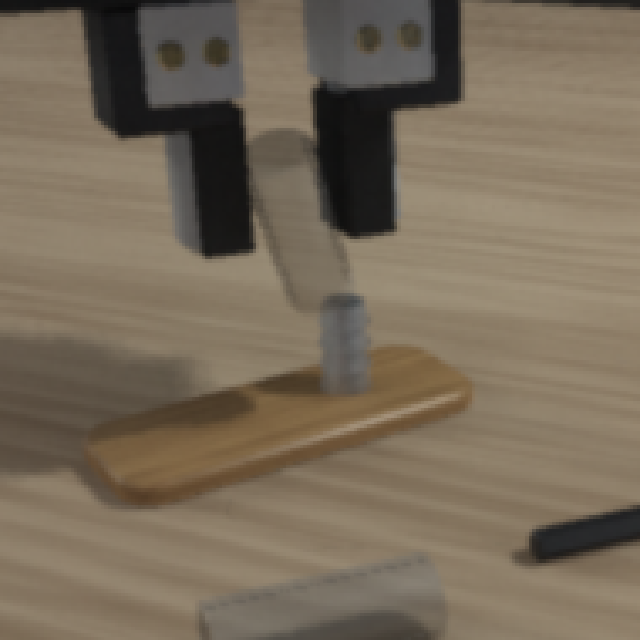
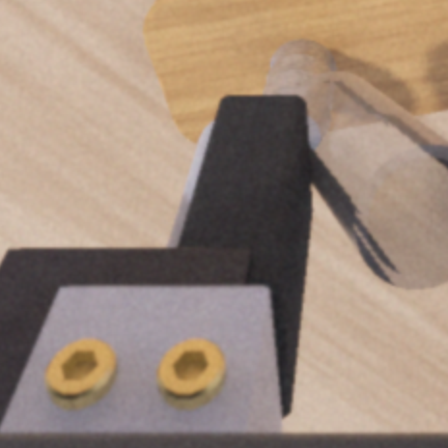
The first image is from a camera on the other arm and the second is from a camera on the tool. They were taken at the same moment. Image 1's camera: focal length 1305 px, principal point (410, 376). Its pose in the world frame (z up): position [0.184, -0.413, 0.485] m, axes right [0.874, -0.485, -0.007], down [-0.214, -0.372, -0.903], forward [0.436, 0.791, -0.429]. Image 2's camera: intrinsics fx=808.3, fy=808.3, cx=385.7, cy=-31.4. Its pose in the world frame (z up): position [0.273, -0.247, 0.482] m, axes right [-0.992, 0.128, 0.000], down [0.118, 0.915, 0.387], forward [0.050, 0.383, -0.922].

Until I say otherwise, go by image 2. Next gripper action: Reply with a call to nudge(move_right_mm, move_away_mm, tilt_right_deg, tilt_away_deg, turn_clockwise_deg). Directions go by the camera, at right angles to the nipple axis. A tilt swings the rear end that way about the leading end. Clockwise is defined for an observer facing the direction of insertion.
nudge(-5.7, 7.1, -15, 21, 0)
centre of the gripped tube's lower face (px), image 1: (321, 291)
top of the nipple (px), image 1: (343, 300)
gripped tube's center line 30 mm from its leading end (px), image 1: (284, 180)
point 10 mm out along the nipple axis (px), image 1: (342, 256)
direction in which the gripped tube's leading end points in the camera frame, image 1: [0.18, 0.65, 0.74]
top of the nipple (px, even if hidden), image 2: (290, 135)
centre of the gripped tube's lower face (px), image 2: (333, 121)
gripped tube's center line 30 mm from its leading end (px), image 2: (403, 194)
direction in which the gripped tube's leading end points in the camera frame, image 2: [-0.31, -0.07, 0.95]
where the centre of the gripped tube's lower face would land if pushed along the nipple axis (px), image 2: (335, 100)
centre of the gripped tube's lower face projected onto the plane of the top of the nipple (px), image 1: (322, 315)
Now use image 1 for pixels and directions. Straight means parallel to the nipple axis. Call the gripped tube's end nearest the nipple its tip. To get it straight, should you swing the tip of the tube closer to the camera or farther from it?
closer
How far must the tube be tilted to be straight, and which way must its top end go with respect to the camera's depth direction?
23 degrees, top end away from the camera
